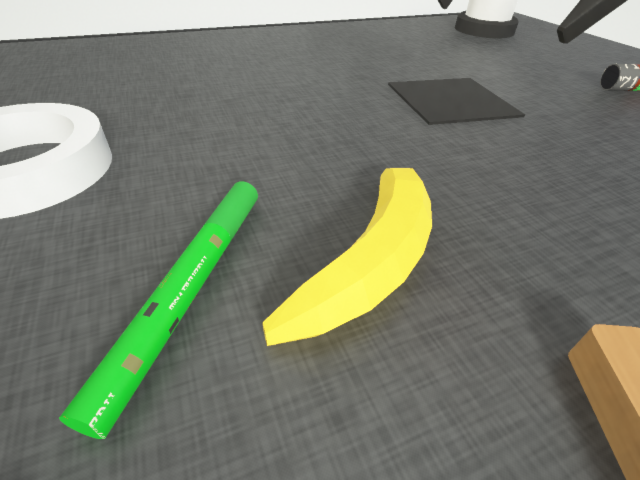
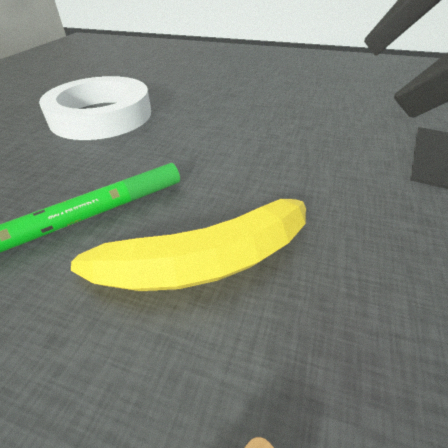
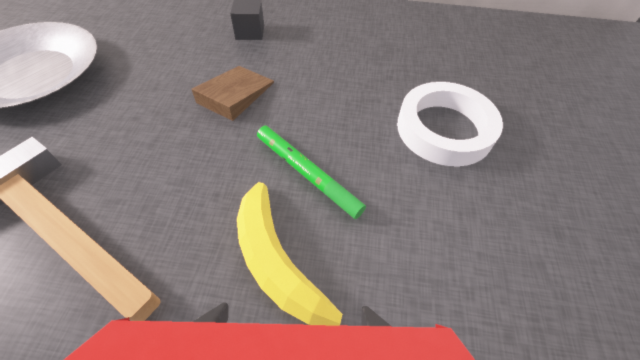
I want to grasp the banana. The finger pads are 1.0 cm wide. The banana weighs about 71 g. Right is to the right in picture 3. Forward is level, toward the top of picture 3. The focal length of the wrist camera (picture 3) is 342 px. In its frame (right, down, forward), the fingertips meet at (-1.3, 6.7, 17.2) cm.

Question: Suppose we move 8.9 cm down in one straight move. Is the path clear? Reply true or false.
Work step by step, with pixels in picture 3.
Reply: Path of the gripper's tip: (295, 313) to (299, 346)
Height above the table: 10.2 cm to 1.3 cm
Nothing is in the way.
Answer: true

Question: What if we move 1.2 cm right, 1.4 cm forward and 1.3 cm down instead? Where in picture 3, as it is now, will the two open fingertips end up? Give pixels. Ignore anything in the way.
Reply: (258, 292) and (378, 295)

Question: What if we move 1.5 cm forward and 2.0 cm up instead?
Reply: (224, 269) and (363, 272)

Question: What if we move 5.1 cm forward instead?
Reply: (241, 222) and (355, 224)
